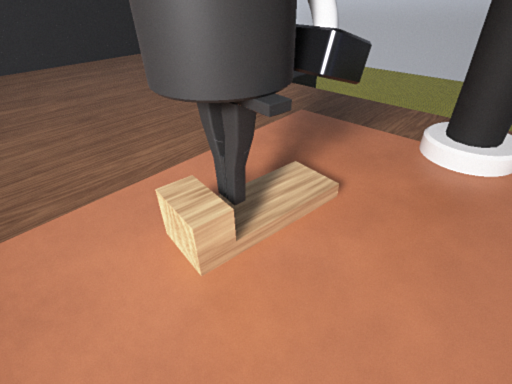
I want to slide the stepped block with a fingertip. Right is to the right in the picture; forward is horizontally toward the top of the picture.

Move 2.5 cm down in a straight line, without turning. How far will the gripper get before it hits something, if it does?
About 1.6 cm
